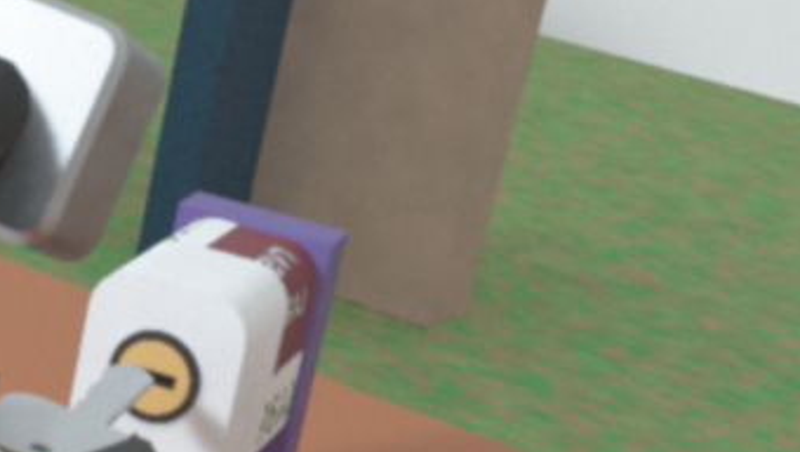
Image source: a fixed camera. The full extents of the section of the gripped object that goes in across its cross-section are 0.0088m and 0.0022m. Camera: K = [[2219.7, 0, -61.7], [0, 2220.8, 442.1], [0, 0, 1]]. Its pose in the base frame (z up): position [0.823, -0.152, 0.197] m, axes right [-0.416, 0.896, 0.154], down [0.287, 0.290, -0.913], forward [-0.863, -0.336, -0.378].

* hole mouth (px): (153, 377)
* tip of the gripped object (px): (134, 371)
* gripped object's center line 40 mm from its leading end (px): (64, 433)
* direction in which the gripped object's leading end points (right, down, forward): [0.38, -0.30, 0.88]
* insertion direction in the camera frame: [0.42, -0.29, 0.86]
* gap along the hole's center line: 13.6 mm
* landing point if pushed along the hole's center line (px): (158, 353)
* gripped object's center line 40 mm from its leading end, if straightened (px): (56, 431)
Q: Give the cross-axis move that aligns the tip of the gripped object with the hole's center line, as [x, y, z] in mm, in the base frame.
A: [0.0, -0.1, -5.2]
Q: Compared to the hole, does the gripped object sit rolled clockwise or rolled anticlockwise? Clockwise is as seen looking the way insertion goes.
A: clockwise
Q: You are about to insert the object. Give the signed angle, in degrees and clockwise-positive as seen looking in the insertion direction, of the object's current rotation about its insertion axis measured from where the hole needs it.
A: +7°
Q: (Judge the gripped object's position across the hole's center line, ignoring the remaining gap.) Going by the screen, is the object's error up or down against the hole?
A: The error is up on the screen.
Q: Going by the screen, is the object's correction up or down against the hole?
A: The correction is down on the screen.
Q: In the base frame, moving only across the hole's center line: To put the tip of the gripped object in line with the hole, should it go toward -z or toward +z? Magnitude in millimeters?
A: -z, 5.2 mm
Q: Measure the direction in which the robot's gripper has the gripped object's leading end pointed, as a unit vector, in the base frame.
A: [-1.00, -0.04, 0.00]
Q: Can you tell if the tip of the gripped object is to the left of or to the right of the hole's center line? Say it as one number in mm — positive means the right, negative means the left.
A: 1.0
